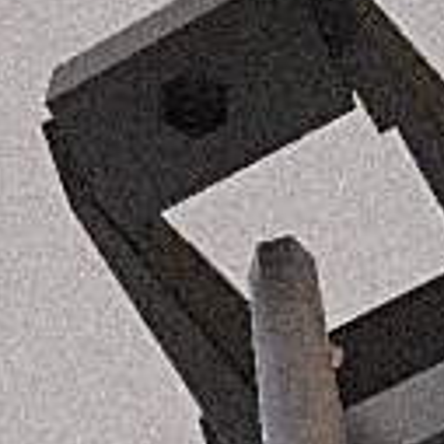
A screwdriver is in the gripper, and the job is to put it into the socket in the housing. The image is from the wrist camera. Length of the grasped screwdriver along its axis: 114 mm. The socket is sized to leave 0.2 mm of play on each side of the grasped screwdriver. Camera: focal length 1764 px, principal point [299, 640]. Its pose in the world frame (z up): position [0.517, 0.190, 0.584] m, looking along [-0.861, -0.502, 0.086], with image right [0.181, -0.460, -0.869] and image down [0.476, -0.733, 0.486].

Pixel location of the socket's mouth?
[195, 106]
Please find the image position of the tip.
[281, 264]
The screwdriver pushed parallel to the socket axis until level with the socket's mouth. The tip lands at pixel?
[278, 235]
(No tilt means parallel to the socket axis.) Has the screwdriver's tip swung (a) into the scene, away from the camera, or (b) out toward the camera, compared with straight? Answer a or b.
b
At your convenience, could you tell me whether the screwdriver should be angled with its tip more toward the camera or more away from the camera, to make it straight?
Away
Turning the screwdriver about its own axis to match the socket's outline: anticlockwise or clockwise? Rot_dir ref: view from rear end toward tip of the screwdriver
Anticlockwise
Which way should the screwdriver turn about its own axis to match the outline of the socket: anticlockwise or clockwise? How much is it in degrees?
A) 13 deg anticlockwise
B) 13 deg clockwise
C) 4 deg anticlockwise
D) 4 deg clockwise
A
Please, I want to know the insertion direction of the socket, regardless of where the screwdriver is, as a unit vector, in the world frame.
[-0.99, 0.00, -0.16]
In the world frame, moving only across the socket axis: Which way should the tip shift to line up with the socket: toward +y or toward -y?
+y
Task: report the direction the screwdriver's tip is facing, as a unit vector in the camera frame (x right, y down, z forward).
[-0.06, -0.57, 0.82]
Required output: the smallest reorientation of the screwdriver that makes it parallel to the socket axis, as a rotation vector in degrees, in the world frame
[0, 0, 2]
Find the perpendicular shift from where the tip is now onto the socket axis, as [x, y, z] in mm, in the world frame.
[-0.2, 19.9, 1.4]
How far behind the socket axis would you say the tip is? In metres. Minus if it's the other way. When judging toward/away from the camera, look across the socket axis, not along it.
0.0173
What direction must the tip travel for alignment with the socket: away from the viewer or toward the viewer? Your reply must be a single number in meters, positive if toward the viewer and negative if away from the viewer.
0.0173
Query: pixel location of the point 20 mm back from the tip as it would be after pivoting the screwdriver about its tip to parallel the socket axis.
[287, 327]
